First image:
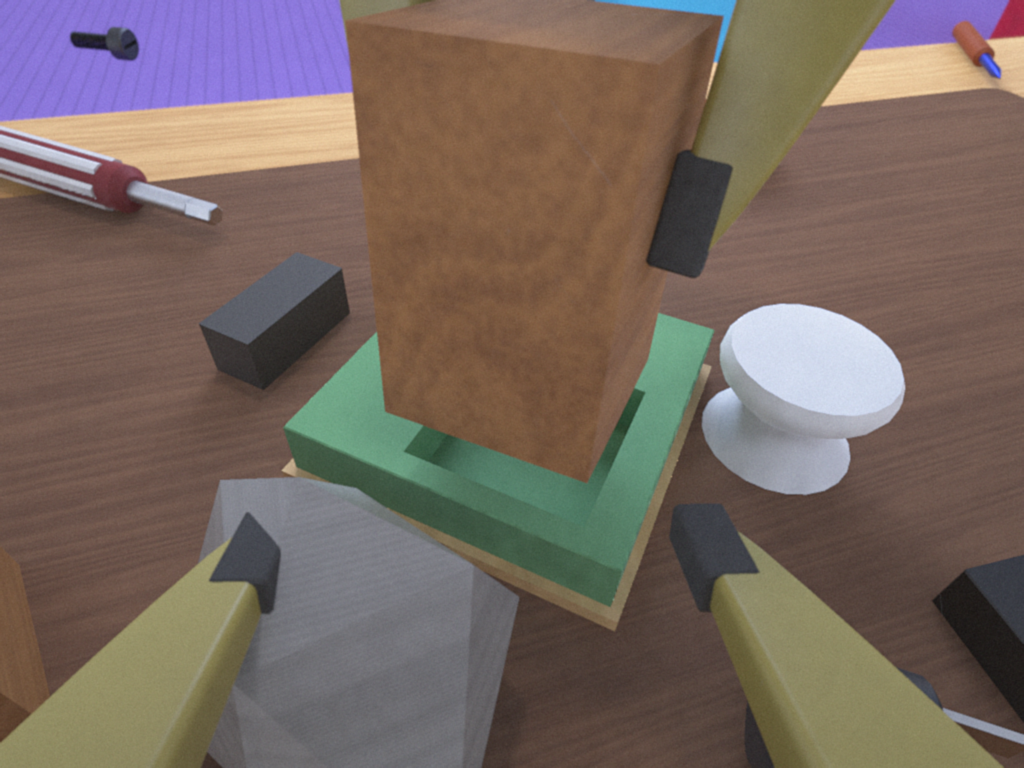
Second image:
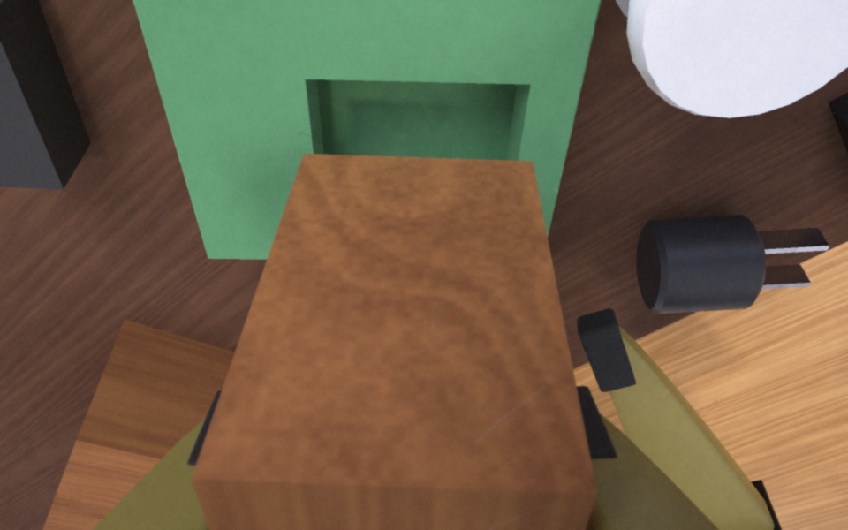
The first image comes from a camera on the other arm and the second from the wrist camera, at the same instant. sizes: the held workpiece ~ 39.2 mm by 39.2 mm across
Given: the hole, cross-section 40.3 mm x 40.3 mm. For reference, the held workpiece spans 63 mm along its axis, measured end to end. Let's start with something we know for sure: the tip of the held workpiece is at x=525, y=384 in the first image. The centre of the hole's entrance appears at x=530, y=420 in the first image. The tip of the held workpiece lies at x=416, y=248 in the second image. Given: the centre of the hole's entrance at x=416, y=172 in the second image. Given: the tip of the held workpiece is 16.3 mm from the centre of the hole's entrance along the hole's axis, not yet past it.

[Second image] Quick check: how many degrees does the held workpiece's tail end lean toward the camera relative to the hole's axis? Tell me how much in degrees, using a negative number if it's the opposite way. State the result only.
+6.5
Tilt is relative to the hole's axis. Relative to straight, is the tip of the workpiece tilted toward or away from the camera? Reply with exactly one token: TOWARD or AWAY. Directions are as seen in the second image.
AWAY
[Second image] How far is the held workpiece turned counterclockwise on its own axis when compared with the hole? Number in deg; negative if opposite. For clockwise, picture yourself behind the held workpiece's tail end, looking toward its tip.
+0.6
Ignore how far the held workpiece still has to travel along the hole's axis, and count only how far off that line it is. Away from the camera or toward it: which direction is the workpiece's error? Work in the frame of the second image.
Away from the camera.
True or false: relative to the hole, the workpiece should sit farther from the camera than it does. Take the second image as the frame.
False
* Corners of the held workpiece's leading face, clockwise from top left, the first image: x=480, y=312, x=648, y=359, x=587, y=483, x=384, y=411
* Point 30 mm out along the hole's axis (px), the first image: x=540, y=313
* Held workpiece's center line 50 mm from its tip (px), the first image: x=545, y=117
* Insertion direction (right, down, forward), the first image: [-0.03, 0.70, 0.71]
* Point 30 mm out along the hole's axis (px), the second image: x=416, y=281
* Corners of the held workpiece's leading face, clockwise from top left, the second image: x=303, y=153, x=532, y=161, x=509, y=325, x=321, y=319
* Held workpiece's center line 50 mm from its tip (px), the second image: x=401, y=482
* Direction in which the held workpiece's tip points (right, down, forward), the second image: [0.03, -0.63, 0.78]
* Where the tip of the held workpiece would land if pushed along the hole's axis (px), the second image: x=416, y=193
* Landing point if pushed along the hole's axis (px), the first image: x=521, y=437
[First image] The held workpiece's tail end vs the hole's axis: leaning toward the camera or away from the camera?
Away
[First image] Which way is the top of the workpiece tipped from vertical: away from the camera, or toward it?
away
